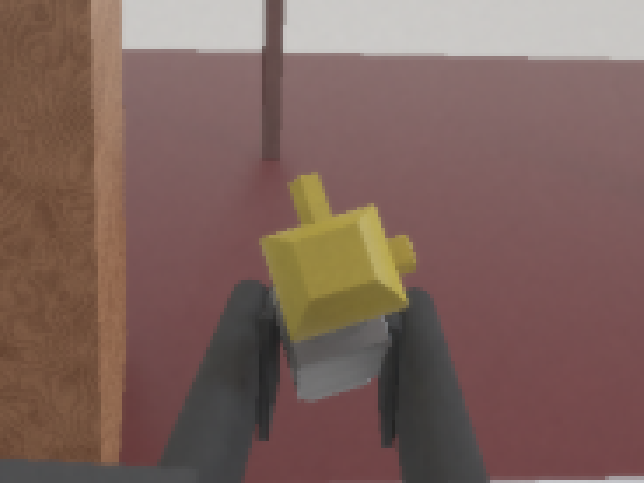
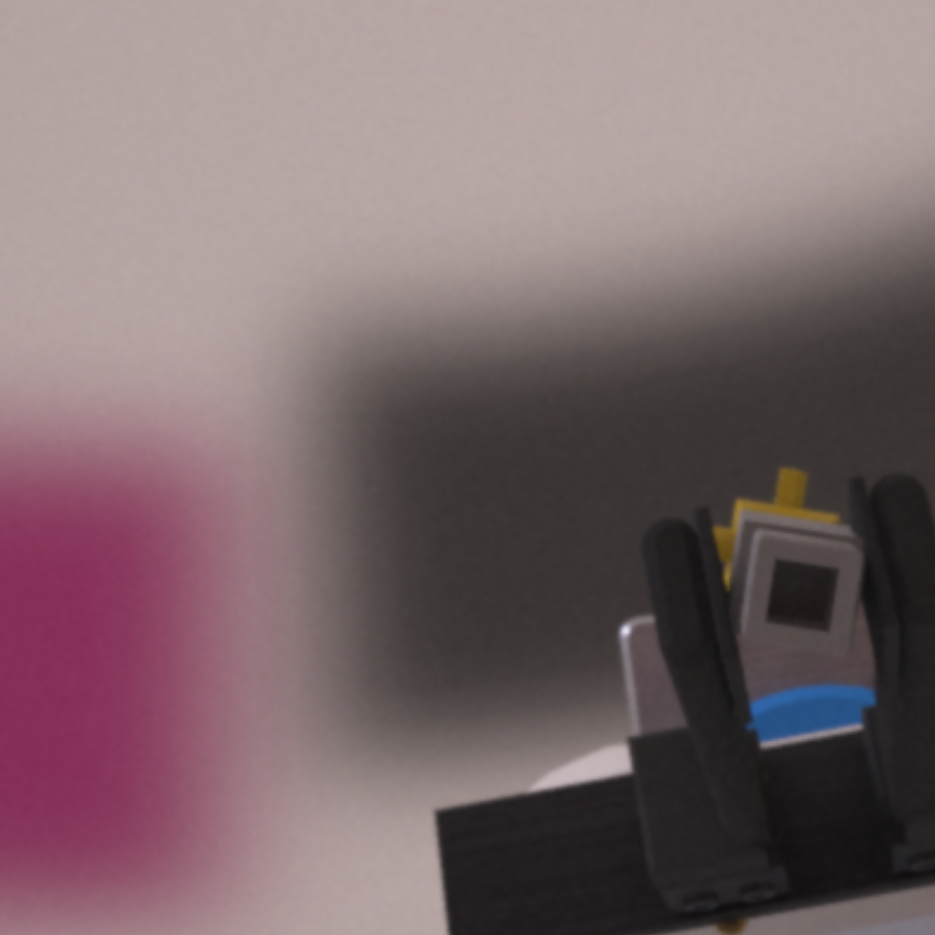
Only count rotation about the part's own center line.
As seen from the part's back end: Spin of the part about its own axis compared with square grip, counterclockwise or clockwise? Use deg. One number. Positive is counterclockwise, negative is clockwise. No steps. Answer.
20
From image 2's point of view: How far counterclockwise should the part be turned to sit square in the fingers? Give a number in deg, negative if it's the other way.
20
